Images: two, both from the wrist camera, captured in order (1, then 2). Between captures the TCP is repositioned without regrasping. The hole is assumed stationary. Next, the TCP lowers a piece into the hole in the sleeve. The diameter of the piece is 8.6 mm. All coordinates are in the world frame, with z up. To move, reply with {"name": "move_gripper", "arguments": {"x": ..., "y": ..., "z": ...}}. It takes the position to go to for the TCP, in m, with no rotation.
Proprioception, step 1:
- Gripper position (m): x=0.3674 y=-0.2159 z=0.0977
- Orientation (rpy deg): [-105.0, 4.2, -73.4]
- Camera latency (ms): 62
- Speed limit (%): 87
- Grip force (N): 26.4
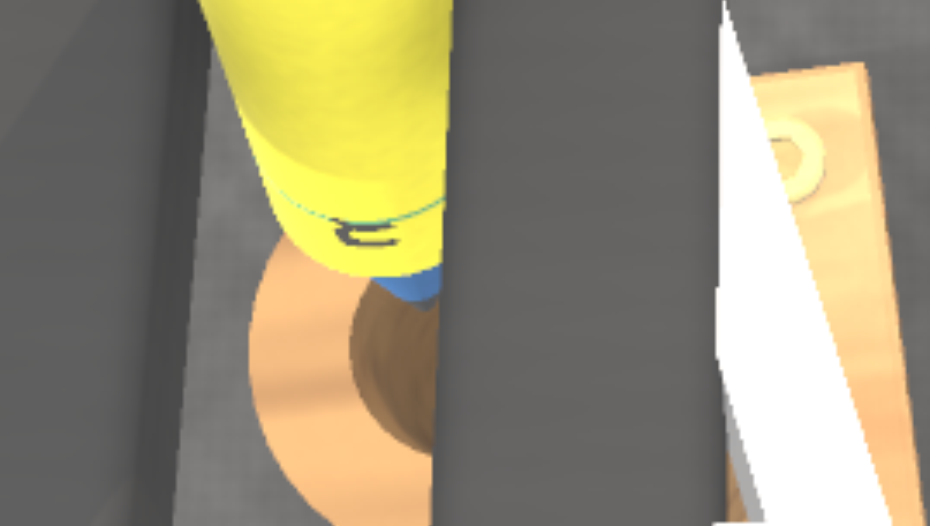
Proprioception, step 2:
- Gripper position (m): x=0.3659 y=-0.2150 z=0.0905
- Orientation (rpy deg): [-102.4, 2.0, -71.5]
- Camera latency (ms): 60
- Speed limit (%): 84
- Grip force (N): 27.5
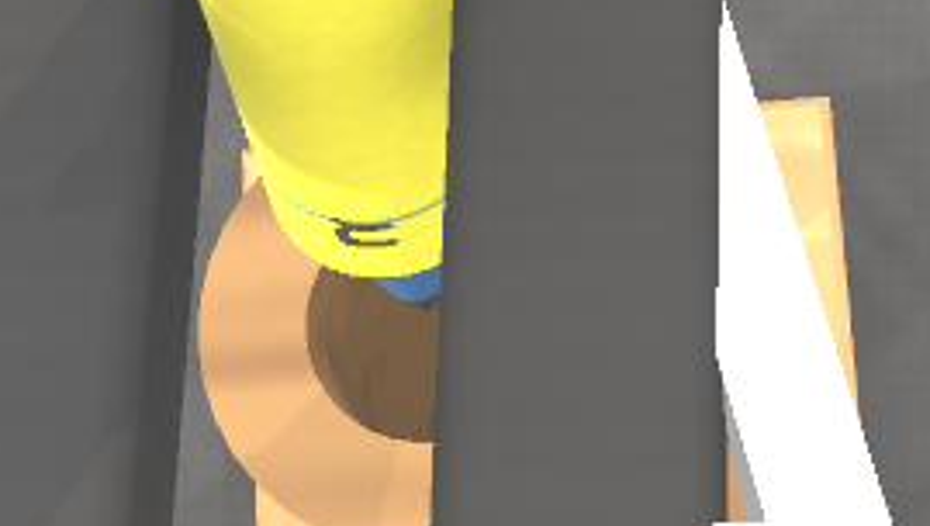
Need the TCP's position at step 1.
x=0.3674 y=-0.2159 z=0.0977

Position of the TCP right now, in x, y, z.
x=0.3659 y=-0.2150 z=0.0905
